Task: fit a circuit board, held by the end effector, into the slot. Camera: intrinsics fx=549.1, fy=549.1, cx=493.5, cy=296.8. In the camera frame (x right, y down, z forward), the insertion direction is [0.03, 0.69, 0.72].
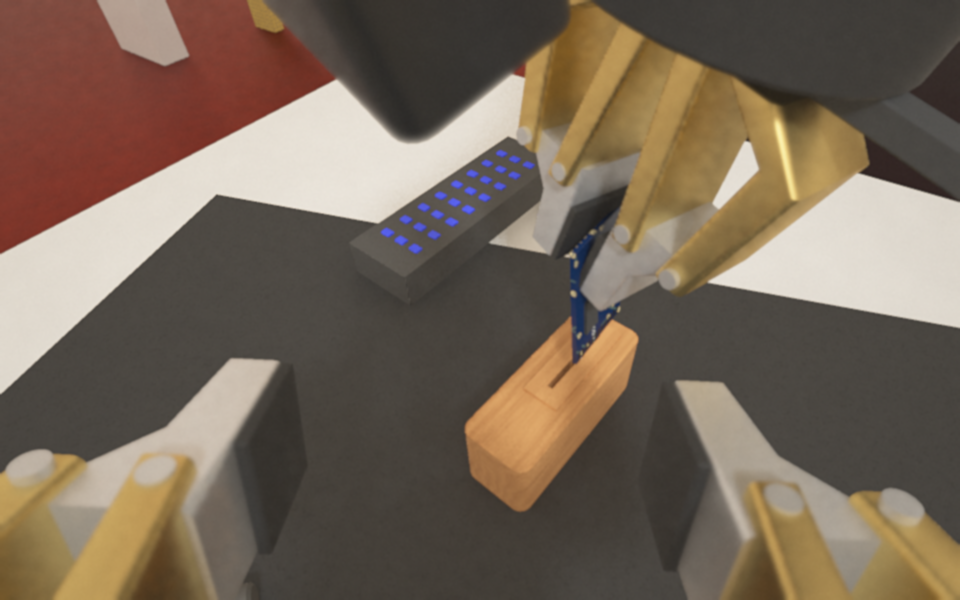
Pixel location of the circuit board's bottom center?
(596, 335)

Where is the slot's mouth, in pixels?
(574, 359)

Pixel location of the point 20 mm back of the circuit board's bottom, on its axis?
(597, 290)

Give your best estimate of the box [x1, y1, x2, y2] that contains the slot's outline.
[547, 333, 600, 389]

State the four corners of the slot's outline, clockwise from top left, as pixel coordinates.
(595, 333), (600, 335), (552, 389), (547, 385)

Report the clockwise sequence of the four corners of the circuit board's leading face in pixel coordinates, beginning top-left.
(615, 308), (619, 310), (576, 365), (572, 363)

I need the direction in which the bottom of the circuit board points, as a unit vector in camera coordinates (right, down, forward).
[0.11, 0.73, 0.67]

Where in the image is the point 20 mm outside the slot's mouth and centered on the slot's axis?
(579, 321)

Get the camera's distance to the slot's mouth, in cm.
19.0 cm

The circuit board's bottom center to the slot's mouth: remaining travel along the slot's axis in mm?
11.4 mm

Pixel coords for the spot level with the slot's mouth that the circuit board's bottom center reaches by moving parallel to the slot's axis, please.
(593, 357)

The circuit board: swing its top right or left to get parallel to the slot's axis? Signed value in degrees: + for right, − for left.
5.4

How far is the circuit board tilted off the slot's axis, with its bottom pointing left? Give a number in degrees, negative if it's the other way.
-5.4

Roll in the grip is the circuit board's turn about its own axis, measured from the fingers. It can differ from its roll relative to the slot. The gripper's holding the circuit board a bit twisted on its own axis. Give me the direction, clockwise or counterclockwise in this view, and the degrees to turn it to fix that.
Clockwise, 18.1°

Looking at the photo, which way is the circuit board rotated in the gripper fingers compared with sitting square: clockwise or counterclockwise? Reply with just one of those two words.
counterclockwise

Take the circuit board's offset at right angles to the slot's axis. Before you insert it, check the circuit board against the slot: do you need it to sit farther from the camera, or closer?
Closer

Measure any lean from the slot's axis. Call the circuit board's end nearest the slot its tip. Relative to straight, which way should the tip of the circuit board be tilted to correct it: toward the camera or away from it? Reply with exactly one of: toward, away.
away

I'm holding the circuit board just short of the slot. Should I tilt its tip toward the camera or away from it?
Away from the camera.

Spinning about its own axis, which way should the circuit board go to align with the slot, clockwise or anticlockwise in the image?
It should go clockwise.

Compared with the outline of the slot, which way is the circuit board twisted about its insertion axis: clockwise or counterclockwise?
It's twisted counterclockwise.
